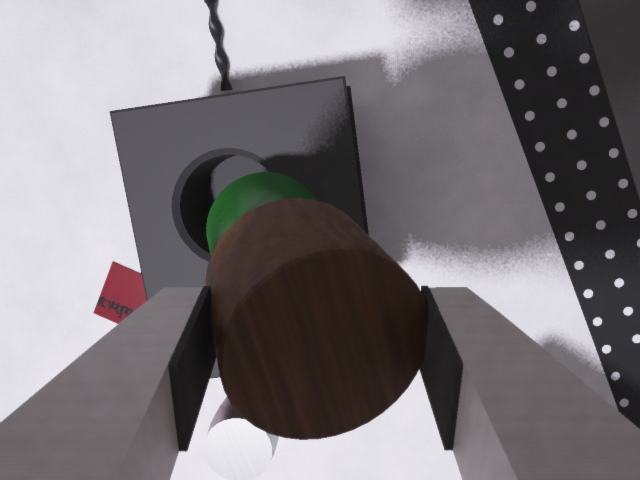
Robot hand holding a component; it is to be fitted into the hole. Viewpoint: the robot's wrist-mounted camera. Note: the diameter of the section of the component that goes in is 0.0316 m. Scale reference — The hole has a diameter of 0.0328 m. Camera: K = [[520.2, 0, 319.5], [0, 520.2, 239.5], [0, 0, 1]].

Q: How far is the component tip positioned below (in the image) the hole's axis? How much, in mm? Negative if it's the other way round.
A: 3.0

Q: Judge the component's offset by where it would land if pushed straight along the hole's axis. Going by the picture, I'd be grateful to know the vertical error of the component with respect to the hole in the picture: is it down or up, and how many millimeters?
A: Down, 3.0 mm

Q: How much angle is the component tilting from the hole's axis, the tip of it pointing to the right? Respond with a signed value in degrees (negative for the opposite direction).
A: -19

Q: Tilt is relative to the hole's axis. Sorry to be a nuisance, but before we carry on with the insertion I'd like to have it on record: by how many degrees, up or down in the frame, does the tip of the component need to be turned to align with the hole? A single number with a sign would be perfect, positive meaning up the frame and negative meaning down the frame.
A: -11°

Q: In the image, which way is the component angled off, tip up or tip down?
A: Tip up

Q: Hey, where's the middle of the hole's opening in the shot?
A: x=230, y=208

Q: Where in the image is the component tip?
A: x=263, y=225

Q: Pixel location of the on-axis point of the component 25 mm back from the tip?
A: x=281, y=260

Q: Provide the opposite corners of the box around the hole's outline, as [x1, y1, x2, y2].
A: [178, 154, 283, 260]

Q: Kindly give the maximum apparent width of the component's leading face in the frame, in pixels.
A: 99 px

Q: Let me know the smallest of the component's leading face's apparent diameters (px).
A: 92 px

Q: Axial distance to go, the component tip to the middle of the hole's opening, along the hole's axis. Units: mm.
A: Can't tell exactly from nearly end-on: about 6 to 24 mm. A side view would settle it.

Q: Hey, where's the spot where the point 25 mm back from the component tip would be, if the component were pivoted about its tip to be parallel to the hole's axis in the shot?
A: x=246, y=241

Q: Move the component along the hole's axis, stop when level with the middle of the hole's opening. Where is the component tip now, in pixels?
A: x=271, y=218
